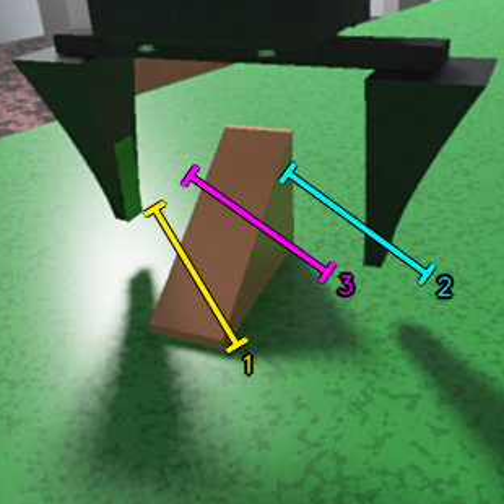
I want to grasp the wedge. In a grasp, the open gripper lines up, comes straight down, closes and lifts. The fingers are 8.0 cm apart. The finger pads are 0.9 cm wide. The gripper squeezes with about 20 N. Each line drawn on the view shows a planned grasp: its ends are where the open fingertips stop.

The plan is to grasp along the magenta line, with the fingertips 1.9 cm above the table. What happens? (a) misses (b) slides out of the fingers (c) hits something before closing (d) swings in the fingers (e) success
e
